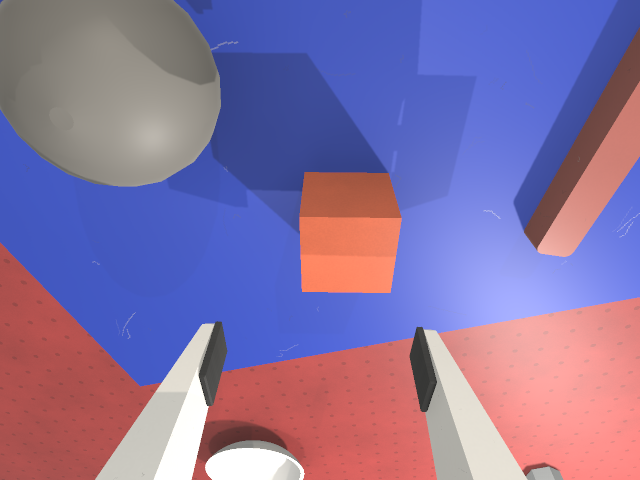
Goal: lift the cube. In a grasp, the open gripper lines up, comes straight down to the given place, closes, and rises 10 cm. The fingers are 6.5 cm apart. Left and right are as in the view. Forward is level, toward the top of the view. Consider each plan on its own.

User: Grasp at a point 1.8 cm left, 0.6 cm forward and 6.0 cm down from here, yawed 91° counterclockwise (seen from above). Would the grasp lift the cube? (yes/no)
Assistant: no

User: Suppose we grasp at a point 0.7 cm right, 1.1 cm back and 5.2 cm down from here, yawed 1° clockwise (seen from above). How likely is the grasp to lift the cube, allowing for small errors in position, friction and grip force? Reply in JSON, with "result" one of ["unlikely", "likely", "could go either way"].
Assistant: {"result": "likely"}

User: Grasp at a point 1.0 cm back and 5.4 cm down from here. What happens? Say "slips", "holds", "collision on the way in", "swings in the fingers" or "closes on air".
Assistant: holds

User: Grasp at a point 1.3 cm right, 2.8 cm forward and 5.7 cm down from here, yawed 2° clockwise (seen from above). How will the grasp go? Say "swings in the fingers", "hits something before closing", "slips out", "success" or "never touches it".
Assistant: success

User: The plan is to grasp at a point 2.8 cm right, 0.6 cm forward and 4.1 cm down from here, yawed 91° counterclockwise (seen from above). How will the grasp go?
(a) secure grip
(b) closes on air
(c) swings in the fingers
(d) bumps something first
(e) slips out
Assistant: a

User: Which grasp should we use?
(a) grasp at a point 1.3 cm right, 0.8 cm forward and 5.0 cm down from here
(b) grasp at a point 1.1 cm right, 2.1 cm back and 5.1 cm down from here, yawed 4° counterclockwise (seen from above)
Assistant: (a)

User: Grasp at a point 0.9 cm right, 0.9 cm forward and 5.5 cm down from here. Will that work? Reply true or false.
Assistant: true
